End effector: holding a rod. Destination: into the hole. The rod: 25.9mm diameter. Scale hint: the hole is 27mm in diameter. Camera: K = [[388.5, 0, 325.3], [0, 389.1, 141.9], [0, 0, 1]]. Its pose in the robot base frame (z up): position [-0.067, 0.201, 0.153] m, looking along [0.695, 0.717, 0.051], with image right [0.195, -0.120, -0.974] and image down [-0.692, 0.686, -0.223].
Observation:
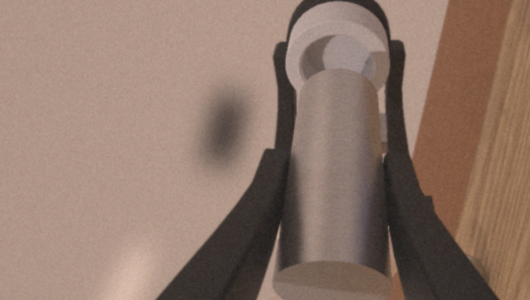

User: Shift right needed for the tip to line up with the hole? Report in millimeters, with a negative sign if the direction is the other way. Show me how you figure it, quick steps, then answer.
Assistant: Tip at [338, 101], hole at [337, 68]
Gap along the axis ≈ 23.0 mm
Pushed straight in, it lands at [339, 61]
Its miss has a component of 2.3 px right
Scale that way ≈ 2.69 px/mm
Offset = 2.3 / 2.69 = 0.9 mm
Answer: -0.9

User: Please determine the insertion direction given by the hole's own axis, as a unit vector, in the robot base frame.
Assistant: [0.99, 0.00, 0.15]

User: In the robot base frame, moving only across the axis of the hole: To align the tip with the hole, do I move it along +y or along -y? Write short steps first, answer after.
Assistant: Move right ≈ -0.9 mm, along [0.15, -0.11, -0.98]
Move to the far side ≈ 3.4 mm, along [0.02, 0.99, -0.11]
y: -0.9 × -0.11 + 3.4 × 0.99 = 3.5 mm
Answer: +y

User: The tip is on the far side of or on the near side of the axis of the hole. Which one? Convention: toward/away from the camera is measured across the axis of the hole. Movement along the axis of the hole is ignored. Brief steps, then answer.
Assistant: Tip at [338, 101], hole at [337, 68]
Gap along the axis ≈ 23.0 mm
Pushed straight in, it lands at [339, 61]
Its miss has a component of 7.6 px to the near side
Scale that way ≈ 2.26 px/mm
Offset = 7.6 / 2.26 = 3.4 mm
Answer: Near side

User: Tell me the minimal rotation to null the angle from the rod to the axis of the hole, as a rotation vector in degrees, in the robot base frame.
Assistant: [0, 0, 0]

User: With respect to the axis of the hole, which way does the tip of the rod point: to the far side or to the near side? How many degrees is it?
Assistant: 0°

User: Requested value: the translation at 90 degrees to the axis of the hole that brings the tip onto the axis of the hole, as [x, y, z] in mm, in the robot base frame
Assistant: [-0.1, 3.4, 0.5]

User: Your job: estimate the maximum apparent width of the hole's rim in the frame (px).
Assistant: 72 px

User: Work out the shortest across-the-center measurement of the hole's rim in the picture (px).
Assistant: 60 px

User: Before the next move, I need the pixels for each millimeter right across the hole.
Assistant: 2.7

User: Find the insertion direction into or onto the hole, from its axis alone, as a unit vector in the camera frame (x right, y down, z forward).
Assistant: [0.05, -0.72, 0.69]

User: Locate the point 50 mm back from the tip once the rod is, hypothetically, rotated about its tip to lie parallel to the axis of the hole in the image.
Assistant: [333, 236]

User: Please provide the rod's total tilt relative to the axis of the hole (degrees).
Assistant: 0°
